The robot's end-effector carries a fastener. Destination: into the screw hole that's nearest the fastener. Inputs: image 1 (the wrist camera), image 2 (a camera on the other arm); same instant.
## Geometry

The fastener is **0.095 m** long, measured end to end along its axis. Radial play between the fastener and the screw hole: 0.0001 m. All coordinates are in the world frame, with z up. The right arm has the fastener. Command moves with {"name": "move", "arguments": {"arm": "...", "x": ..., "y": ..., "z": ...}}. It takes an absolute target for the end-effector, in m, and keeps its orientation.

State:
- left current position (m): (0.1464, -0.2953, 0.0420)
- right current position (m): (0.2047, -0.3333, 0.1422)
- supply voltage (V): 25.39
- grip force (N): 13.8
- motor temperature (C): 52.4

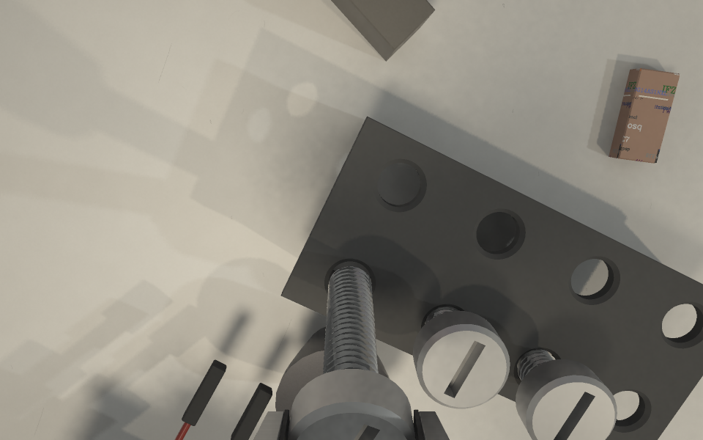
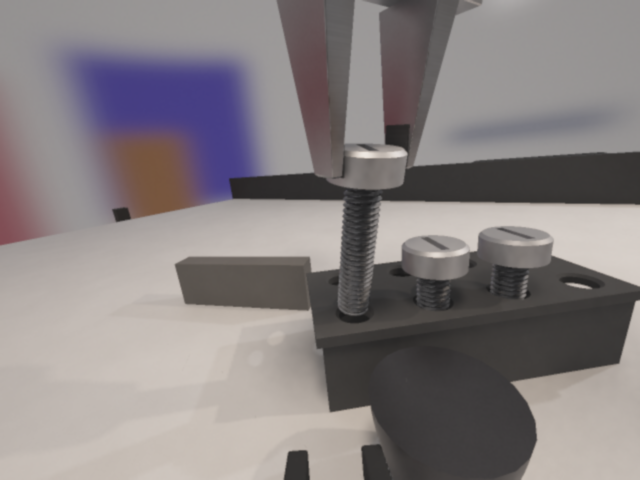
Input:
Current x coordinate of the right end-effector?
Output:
0.2047
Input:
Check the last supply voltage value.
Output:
25.39 V
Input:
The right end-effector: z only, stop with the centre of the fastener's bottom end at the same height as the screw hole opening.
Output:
{"name": "move", "arguments": {"arm": "right", "x": 0.2047, "y": -0.3333, "z": 0.1383}}
